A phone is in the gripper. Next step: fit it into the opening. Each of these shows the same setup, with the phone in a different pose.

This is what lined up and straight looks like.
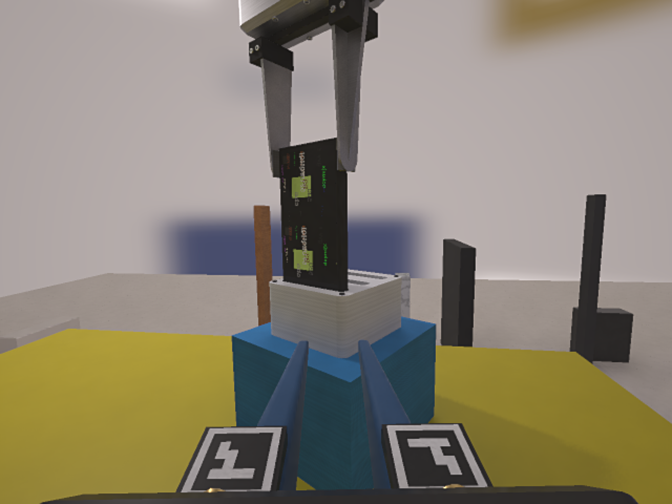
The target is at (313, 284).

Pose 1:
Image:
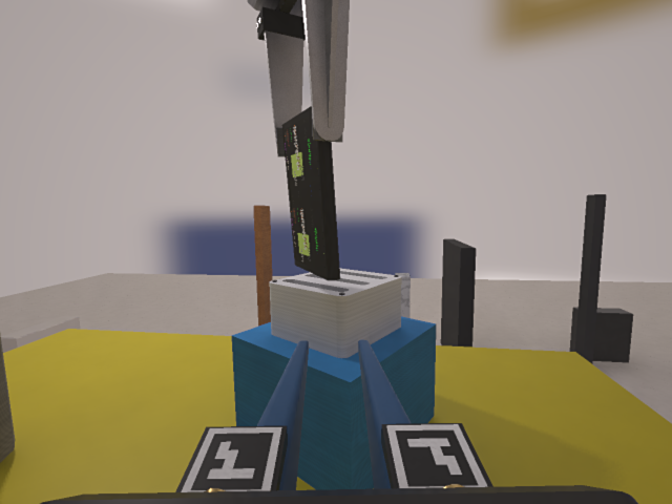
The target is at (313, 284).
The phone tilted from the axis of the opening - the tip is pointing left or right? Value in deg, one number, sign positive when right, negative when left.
3
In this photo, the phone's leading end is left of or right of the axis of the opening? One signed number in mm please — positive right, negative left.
1.8
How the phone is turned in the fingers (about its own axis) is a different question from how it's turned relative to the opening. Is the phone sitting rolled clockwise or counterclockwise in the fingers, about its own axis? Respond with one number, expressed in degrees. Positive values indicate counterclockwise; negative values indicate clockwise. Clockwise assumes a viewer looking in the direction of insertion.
0
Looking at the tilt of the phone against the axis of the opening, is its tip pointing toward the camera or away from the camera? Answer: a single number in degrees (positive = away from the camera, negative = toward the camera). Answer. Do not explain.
3
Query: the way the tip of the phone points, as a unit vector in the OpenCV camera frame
[0.07, 0.98, 0.18]

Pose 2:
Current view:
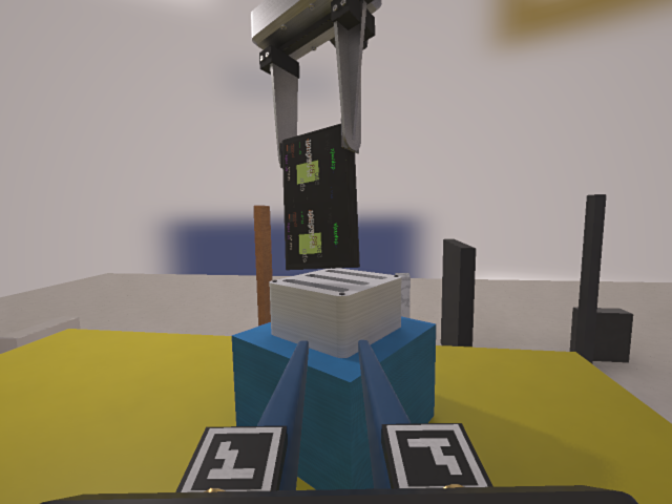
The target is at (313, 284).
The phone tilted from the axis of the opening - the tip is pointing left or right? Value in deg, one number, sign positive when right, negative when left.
1
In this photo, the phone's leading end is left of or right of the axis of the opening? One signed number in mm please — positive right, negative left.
6.6
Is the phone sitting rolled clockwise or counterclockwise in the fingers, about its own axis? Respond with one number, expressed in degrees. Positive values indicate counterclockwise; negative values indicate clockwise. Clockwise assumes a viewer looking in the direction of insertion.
10
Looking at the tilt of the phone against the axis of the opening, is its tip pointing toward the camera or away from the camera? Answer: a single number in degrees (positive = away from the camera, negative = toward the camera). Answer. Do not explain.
-10
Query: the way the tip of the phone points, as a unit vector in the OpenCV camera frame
[0.04, 1.00, -0.06]

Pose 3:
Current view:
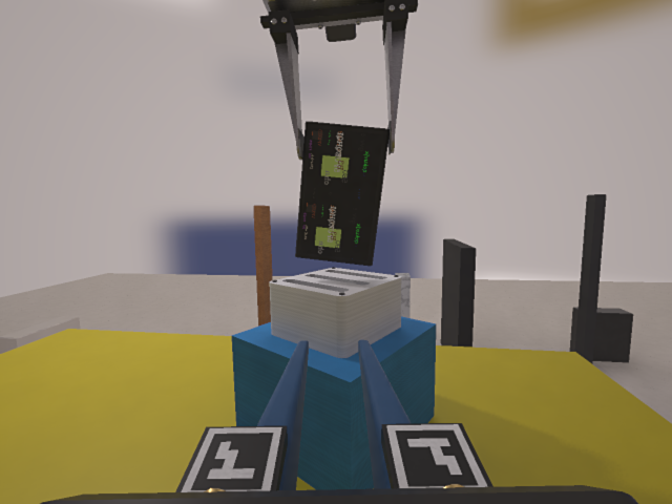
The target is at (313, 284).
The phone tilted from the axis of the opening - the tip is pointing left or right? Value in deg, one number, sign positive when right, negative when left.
-6
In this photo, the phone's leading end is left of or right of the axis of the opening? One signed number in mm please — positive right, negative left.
18.3
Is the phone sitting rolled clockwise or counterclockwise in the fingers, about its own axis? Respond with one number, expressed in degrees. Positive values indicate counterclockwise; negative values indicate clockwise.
-1
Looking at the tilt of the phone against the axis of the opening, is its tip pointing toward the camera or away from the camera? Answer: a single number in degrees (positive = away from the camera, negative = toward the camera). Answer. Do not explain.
6
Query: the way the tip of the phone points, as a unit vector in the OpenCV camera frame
[-0.10, 0.97, 0.22]

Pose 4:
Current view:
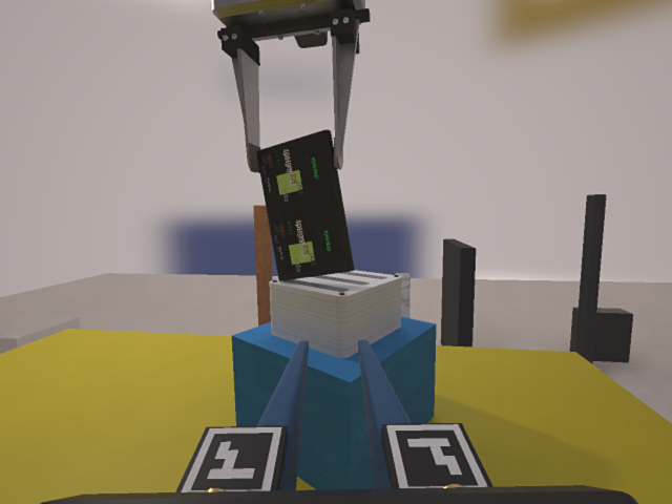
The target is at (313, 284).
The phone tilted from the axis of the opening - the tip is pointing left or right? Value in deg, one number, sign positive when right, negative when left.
9
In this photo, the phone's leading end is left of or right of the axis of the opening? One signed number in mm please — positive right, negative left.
1.9
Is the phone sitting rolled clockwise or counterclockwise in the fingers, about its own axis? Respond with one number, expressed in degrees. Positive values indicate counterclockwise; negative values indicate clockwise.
-8
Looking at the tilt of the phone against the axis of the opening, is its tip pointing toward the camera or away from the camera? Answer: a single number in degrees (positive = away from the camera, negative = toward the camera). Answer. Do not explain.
-6
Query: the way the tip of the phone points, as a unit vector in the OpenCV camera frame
[0.17, 0.99, 0.02]

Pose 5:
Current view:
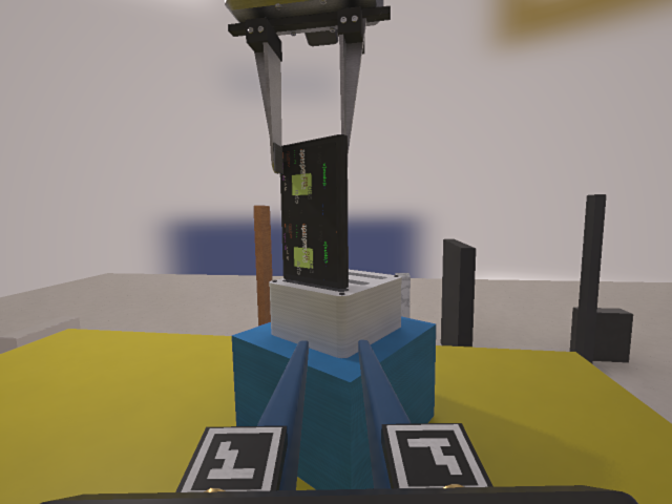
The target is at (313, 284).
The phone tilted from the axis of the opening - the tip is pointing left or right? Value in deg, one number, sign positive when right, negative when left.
0
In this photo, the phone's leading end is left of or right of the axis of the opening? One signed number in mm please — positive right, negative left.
0.3
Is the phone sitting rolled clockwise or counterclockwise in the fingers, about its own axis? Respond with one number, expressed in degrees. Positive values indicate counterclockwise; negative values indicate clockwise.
-30
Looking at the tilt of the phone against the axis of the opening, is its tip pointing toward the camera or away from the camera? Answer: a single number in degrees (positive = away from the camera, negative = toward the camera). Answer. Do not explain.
0
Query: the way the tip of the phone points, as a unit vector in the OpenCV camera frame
[0.01, 0.99, 0.12]
